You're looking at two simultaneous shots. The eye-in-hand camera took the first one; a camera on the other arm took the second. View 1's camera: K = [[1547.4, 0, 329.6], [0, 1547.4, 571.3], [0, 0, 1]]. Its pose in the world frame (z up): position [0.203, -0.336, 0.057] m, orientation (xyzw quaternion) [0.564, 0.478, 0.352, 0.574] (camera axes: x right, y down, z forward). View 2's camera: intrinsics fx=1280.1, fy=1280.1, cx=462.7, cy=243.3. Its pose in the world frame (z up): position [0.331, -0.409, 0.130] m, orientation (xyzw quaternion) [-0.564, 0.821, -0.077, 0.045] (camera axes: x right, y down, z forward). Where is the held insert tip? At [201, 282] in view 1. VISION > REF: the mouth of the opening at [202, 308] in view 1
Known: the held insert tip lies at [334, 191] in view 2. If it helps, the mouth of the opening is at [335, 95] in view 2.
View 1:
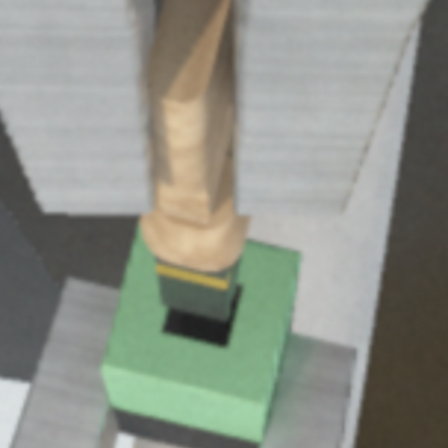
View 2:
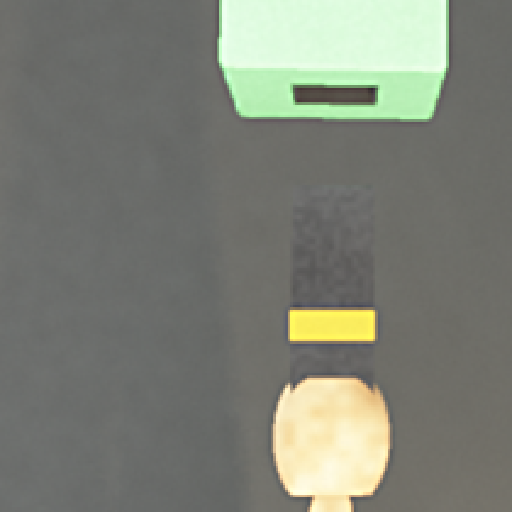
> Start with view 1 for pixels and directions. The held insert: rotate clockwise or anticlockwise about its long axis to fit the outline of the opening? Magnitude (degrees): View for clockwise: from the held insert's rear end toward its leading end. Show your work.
Across its leading end, its midline runs from [169, 274] to [234, 290]
Matched to the opening, that would run from [169, 274] to [234, 290]
So it's rolled about 0°
Final answer: 0°
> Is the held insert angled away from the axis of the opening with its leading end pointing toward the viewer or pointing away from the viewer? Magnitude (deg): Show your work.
Leading end at [201, 282]
50 mm back along its center line: [193, 84]
If it were straight, that would be at [192, 85]
The difference has a component of 0.5 px away from the viewer
At about 11.68 px/mm, that's 0.5 / 11.68 = 0.0 mm
Its rear end leans asin(0.0 / 50) = 0° that way
Final answer: 0°
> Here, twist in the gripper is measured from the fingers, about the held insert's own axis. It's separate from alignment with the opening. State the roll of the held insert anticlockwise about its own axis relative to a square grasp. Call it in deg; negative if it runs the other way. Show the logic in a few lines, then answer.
Across its leading end, its midline runs from [169, 274] to [234, 290]
Square in the fingers, that would run from [168, 282] to [235, 283]
So it's rolled about 14° clockwise
Final answer: -14
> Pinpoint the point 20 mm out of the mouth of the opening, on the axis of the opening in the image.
[200, 251]
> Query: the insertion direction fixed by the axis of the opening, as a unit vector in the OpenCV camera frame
[-0.07, 0.14, 0.99]
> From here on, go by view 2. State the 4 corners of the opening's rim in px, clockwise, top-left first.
[292, 84], [376, 86], [374, 105], [296, 104]
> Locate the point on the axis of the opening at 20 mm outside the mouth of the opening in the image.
[333, 302]
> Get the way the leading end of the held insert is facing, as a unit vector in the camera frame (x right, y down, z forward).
[0.00, -0.99, 0.13]
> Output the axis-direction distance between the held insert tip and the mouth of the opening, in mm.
9.4 mm
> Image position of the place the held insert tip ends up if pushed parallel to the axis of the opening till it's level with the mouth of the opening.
[335, 95]
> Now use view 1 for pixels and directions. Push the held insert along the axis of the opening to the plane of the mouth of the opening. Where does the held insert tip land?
[203, 308]
